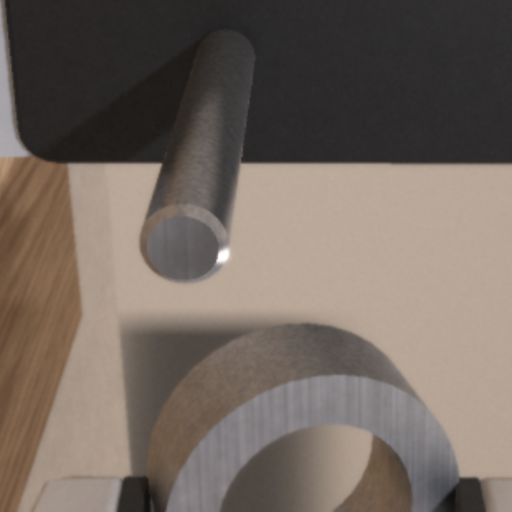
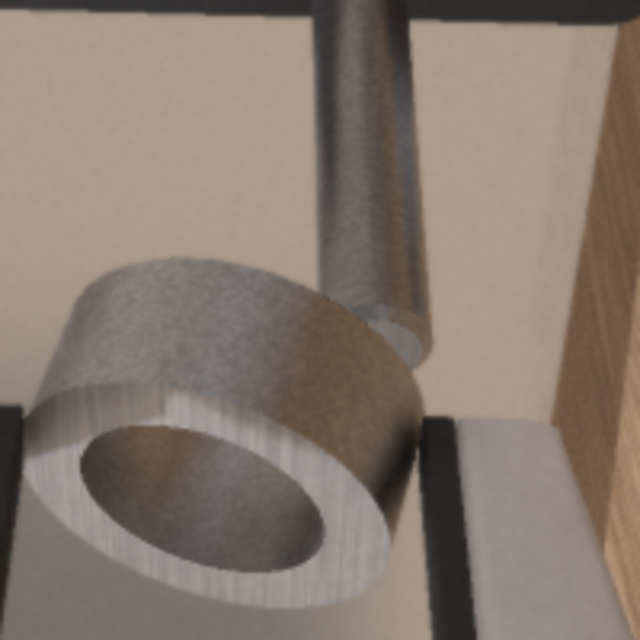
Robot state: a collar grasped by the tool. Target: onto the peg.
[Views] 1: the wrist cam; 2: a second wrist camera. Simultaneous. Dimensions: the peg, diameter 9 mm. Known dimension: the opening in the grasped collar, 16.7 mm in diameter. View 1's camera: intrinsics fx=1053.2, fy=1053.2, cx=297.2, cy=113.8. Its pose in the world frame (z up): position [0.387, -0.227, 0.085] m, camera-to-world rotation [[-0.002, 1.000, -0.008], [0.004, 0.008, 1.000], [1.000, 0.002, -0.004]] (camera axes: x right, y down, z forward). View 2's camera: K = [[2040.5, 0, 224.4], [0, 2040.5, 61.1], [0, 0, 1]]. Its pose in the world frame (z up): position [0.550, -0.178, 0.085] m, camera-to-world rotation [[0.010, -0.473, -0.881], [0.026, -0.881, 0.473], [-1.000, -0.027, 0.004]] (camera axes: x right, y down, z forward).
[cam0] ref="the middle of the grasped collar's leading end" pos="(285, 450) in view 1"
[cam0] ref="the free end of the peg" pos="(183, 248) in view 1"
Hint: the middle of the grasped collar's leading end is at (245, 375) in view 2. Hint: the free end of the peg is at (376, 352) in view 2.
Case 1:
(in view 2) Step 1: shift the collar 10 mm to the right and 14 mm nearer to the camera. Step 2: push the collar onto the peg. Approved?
No. That move goes the wrong way. Tilt the collar's tail end 15.8° to the right and 6.3° nearer to the camera, pivoting on its leading end. Shift the collar 10 mm to the right and 14 mm further from the camera. Then slide it straight on.
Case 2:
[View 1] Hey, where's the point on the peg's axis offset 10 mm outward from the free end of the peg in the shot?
(171, 301)
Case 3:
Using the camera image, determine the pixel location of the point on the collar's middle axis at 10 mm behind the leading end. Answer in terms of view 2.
(202, 498)
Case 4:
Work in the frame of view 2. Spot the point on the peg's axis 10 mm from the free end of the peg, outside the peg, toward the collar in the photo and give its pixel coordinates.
(380, 454)
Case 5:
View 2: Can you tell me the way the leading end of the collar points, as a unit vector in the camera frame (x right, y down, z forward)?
[0.29, -0.70, 0.65]
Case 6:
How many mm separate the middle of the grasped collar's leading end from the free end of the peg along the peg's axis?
14 mm
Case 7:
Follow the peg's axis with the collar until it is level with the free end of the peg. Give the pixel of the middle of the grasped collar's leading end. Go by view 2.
(247, 228)
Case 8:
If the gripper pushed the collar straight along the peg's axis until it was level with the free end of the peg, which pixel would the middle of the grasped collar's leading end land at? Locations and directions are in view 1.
(287, 361)
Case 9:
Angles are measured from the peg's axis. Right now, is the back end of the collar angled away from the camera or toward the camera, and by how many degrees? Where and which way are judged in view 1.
Toward the camera, 9.0 degrees
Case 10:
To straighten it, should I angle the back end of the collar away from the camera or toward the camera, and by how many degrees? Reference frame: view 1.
Away from the camera, 9.0 degrees
